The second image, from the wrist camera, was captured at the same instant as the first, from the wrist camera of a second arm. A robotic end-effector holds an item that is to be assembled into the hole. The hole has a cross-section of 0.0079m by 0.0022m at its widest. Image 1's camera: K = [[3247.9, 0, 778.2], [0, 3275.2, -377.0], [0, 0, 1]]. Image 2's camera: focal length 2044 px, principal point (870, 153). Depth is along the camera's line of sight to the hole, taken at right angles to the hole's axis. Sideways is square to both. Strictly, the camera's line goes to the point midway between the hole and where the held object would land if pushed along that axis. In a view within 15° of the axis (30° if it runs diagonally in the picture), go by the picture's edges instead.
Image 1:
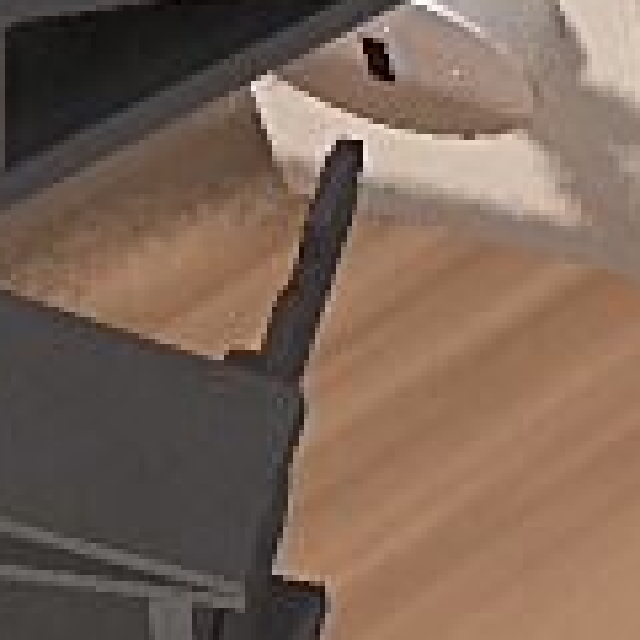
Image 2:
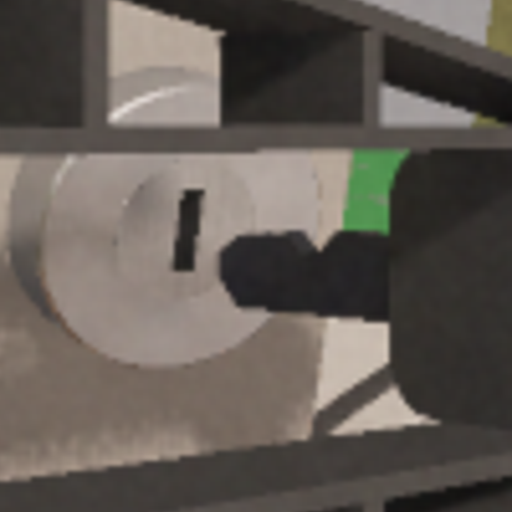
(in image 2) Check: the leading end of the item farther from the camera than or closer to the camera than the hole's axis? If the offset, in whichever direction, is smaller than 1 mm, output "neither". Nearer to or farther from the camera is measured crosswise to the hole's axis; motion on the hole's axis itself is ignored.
neither
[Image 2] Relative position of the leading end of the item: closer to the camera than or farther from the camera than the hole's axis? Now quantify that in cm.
farther, 0.1 cm
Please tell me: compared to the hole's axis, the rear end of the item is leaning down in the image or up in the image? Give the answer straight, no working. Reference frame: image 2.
up
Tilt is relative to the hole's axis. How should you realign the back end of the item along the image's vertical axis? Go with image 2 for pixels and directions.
Tilt it down
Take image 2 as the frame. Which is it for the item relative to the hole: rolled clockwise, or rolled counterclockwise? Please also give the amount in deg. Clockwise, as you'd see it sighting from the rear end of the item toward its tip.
0.0°
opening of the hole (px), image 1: (377, 59)
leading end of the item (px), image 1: (351, 147)
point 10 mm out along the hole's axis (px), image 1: (336, 169)
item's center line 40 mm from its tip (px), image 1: (209, 584)
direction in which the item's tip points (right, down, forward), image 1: [0.16, -0.66, 0.74]
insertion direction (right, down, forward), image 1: [0.26, -0.81, 0.53]
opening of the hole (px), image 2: (187, 230)
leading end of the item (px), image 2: (226, 263)
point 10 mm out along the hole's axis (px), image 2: (238, 262)
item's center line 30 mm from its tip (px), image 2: (441, 280)
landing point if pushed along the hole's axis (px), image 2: (188, 238)
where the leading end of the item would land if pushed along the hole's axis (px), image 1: (381, 64)
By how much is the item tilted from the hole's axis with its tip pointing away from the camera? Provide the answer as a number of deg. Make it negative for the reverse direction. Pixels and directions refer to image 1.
15.8
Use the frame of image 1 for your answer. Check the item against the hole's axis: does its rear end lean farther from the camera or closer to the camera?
closer
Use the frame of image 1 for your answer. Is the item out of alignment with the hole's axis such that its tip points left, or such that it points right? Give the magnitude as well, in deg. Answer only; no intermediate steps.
left, 1.9°
